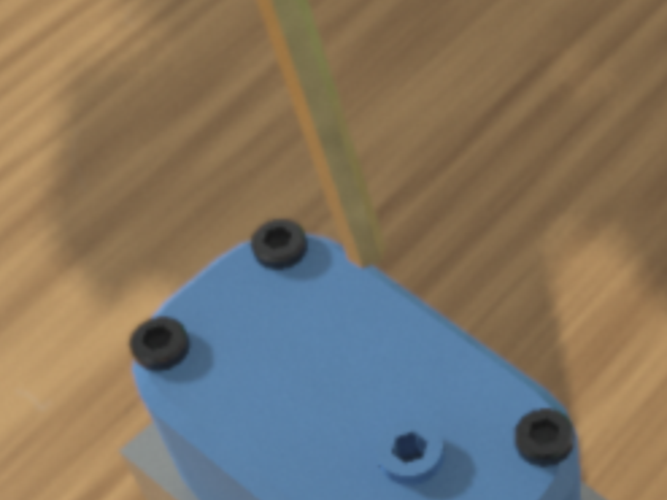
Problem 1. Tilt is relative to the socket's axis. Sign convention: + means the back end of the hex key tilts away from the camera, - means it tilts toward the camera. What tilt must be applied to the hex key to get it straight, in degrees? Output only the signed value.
-5

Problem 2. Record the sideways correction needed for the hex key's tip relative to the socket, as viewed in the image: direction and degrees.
Left, 4°

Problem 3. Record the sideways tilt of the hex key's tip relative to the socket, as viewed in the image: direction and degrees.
Right, 4°

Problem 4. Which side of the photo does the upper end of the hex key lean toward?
The left.
